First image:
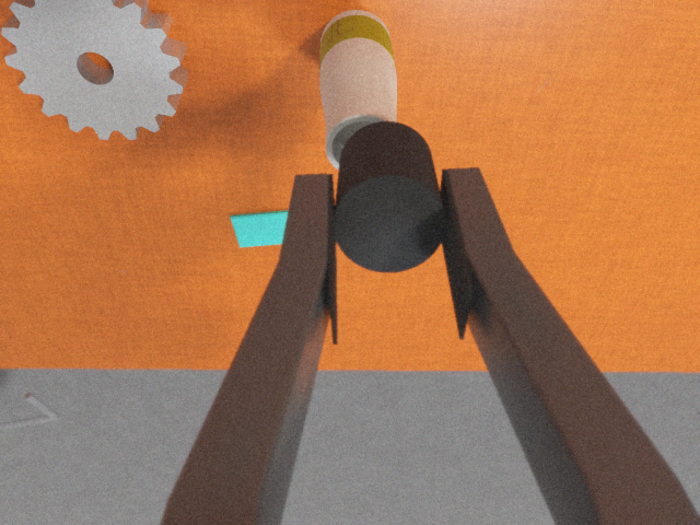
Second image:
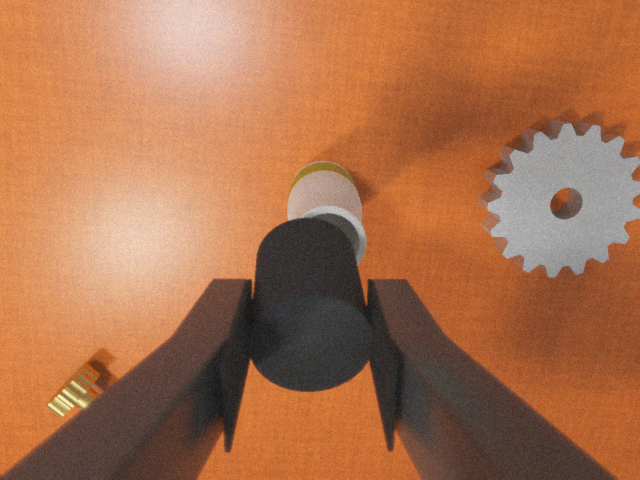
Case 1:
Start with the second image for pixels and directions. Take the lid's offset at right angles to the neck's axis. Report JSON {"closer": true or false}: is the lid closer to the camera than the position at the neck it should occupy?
{"closer": false}
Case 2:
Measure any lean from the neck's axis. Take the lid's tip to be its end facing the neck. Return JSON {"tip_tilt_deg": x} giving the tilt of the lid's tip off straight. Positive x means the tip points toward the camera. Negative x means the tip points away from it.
{"tip_tilt_deg": 12}
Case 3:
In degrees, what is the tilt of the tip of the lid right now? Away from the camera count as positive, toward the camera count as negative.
-12°
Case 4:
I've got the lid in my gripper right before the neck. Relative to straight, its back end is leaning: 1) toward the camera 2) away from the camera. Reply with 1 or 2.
2
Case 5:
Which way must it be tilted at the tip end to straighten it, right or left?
right
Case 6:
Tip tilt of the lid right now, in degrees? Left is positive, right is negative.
+2°
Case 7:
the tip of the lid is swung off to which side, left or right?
left
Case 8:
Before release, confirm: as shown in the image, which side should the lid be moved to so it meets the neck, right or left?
Right
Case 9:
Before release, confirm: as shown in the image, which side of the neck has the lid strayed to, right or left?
Left
